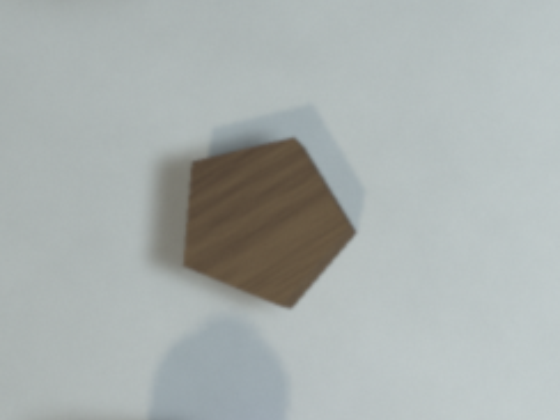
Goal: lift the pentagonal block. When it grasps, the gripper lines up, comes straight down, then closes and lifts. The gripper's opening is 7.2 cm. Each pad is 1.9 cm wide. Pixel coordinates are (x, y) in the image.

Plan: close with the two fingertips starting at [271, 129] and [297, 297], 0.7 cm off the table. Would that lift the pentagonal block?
No
